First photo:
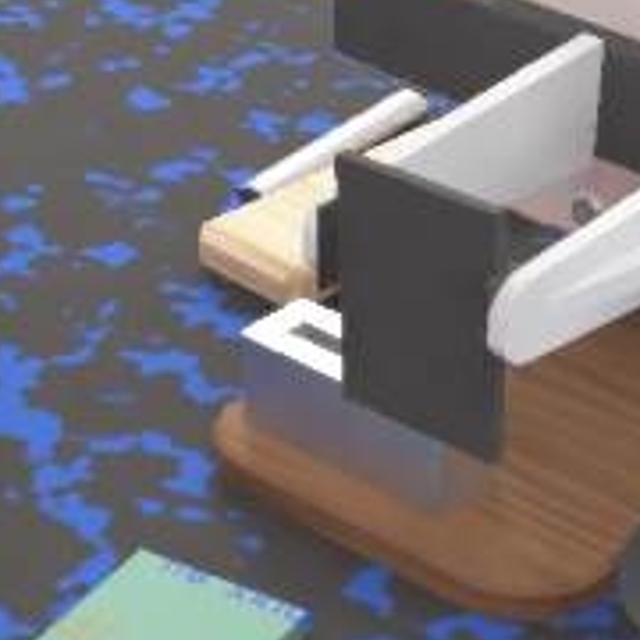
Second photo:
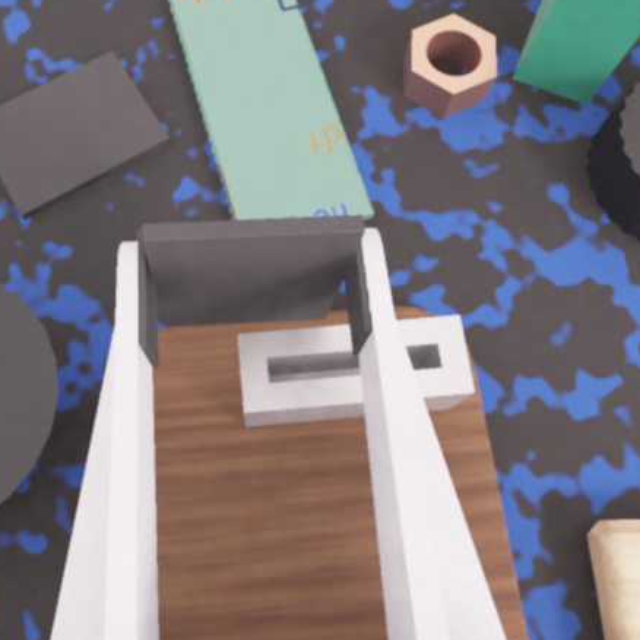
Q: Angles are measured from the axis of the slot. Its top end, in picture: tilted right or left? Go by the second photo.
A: right
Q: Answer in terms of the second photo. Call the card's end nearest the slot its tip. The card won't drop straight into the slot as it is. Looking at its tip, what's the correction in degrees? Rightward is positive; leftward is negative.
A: +2°
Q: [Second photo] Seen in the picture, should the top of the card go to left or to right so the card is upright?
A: left
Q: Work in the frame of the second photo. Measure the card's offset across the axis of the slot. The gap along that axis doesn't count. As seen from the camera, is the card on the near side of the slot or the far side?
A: far
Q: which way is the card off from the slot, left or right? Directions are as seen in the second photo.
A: left
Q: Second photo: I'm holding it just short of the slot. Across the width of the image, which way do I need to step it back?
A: To the right.
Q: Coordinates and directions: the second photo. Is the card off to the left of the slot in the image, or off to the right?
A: It's off to the left.
